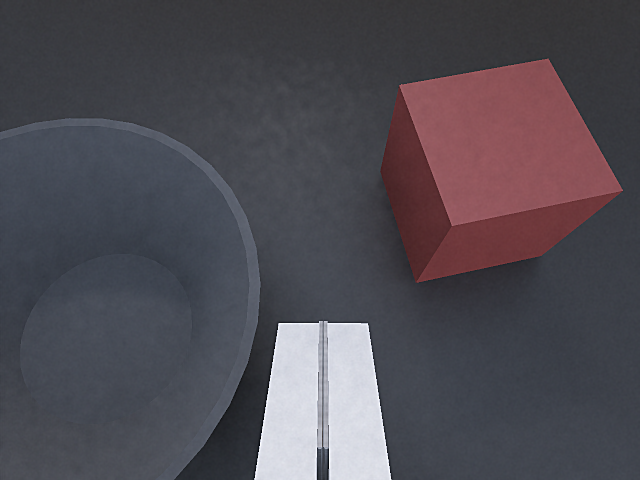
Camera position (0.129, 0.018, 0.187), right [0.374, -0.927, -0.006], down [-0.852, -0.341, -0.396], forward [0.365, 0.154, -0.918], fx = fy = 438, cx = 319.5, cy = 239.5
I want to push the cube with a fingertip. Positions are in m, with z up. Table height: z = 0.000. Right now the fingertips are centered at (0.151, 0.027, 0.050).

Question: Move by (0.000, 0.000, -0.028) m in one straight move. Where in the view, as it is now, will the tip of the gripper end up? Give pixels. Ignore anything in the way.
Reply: (323, 359)

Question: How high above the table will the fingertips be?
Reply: 0.022 m

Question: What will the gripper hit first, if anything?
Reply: Nothing
